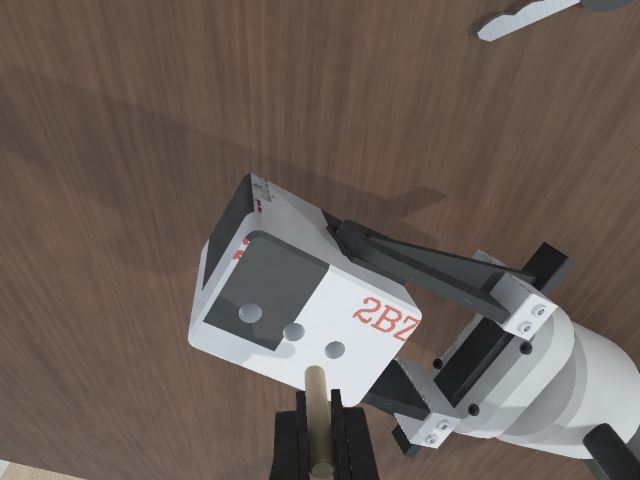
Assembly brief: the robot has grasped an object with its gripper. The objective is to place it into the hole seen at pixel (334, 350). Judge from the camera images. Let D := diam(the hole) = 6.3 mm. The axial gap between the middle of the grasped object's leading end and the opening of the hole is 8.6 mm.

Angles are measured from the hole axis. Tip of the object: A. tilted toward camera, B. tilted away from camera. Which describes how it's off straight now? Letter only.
B
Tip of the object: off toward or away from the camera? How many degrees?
Away, 4°
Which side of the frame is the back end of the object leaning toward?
Left
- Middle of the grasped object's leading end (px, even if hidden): (314, 372)
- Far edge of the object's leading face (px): (316, 379)
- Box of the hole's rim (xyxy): [324, 341, 345, 358]
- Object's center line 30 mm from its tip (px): (321, 455)
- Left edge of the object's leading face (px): (306, 374)
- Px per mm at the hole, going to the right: 3.4
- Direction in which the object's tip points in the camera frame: [-0.05, -0.36, 0.93]
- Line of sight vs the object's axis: 36°
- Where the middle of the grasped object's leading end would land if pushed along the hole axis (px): (310, 354)
